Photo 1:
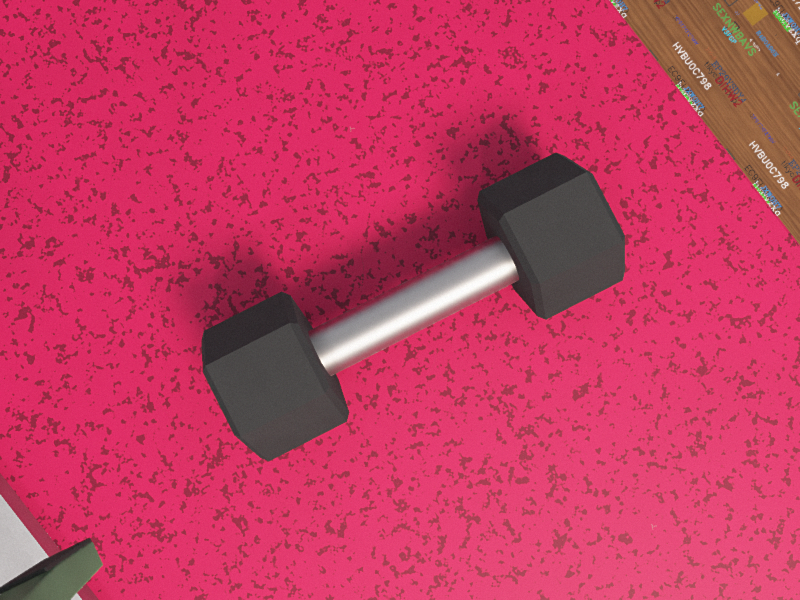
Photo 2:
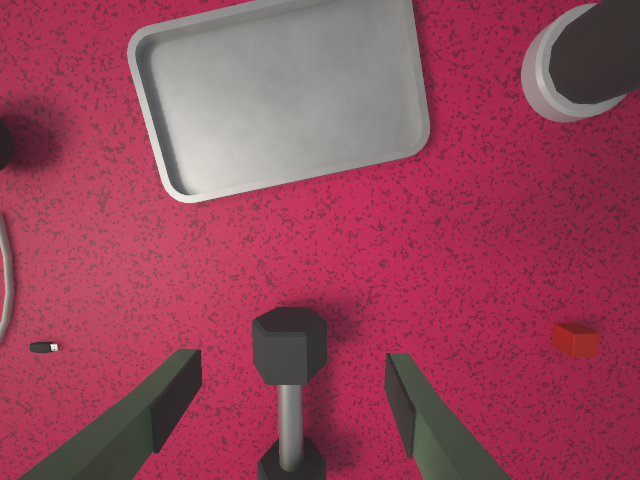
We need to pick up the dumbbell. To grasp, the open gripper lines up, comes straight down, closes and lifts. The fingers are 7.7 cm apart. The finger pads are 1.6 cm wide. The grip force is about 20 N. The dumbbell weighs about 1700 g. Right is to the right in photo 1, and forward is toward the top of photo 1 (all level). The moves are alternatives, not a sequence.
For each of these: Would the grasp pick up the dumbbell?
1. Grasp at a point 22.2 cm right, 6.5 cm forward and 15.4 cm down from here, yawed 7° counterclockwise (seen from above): No
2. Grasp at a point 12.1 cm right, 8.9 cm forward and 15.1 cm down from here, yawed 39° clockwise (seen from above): No
